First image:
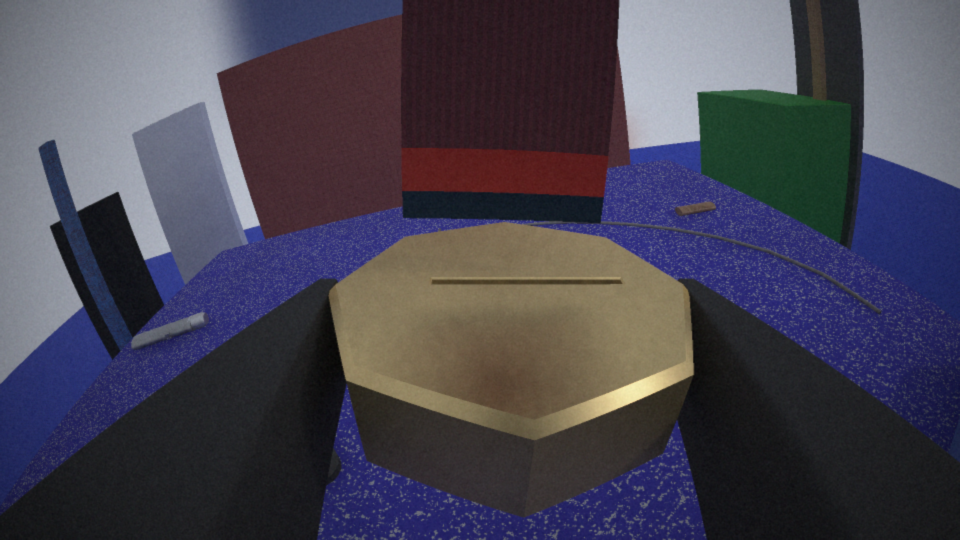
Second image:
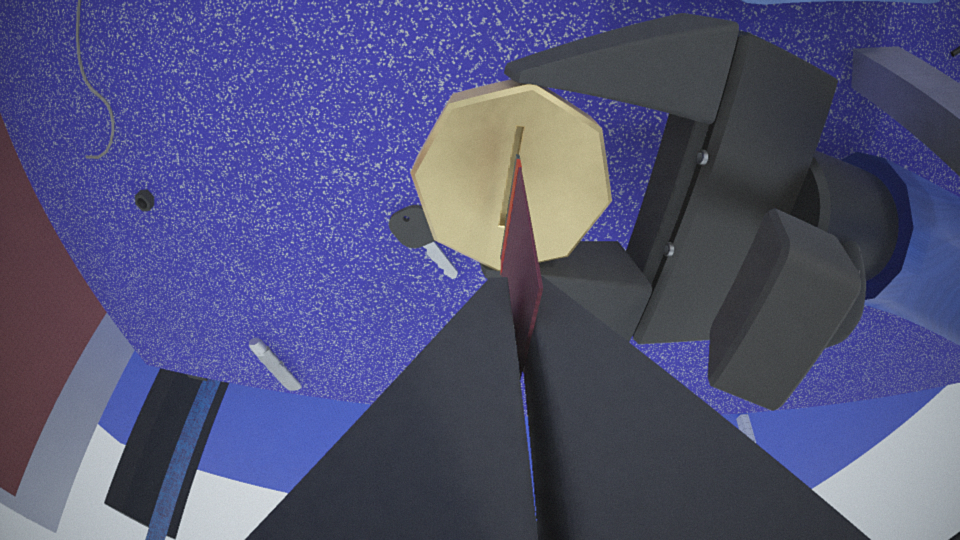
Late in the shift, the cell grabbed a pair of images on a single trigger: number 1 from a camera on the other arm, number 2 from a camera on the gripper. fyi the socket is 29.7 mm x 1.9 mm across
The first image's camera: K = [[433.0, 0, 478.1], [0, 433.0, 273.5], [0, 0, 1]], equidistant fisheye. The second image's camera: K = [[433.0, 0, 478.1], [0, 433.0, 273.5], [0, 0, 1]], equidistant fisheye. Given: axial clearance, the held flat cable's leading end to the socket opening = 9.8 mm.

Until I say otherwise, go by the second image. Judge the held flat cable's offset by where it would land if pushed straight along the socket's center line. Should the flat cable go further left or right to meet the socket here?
right
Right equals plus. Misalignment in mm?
-1 mm
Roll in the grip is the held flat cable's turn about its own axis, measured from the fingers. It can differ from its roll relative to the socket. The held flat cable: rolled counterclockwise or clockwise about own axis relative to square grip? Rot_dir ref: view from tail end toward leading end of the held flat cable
clockwise
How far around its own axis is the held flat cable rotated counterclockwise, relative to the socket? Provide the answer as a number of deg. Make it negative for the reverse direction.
+1
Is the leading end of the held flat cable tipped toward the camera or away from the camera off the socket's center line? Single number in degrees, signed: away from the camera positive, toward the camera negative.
+2
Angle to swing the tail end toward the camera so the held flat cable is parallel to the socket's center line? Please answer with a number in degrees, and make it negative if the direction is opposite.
-2
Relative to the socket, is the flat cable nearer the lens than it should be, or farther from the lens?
Farther
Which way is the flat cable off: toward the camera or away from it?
Away from the camera, 4 mm.
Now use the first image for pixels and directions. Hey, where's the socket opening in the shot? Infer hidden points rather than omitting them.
(529, 280)
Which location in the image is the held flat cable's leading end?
(503, 218)
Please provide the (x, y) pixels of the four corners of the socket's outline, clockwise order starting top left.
(432, 277), (620, 277), (623, 283), (430, 283)
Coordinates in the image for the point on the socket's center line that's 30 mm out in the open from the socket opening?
(537, 75)
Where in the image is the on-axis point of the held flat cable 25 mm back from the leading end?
(511, 40)
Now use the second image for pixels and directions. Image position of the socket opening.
(511, 178)
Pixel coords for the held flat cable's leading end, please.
(509, 207)
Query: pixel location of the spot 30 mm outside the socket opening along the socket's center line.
(519, 231)
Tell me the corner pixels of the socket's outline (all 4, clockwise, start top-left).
(516, 126), (524, 127), (505, 226), (498, 226)
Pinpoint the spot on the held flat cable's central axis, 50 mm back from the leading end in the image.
(519, 336)
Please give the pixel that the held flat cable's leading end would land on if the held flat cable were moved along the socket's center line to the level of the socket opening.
(507, 192)
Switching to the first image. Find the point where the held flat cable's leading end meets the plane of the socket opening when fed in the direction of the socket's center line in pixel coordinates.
(502, 279)
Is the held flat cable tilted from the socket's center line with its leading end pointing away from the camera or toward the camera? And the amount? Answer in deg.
toward, 2°
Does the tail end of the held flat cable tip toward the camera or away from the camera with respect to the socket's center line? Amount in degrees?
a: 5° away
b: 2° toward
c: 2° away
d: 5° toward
c
